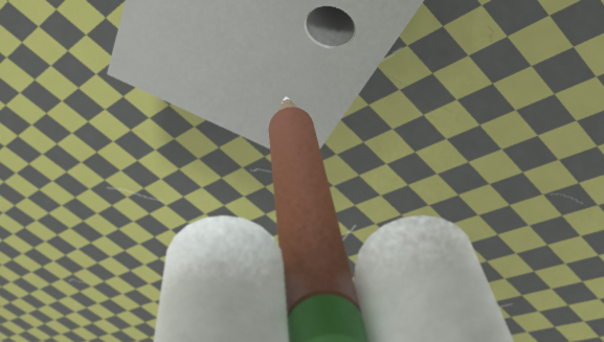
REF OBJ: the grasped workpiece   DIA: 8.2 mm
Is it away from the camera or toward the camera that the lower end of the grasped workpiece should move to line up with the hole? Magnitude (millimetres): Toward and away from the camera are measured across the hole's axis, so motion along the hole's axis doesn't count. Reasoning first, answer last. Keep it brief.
Leading end at (286, 98), hole at (329, 27)
Gap along the axis ≈ 21.9 mm
Pushed straight in, it lands at (311, 29)
Its miss has a component of 7.2 px away from the camera
Scale that way ≈ 3.62 px/mm
Offset = 7.2 / 3.62 = 2.0 mm
Answer: 2.0 mm toward
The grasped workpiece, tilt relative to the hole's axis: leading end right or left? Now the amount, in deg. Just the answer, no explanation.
9° left
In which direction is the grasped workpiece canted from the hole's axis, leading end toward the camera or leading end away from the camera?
away
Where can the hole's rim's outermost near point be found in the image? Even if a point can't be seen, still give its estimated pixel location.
(336, 9)
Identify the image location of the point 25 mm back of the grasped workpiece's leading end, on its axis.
(292, 139)
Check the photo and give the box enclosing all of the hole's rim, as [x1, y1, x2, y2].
[305, 7, 353, 47]
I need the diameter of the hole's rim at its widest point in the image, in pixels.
49
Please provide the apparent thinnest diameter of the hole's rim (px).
39
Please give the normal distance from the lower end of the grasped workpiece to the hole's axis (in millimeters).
4.2
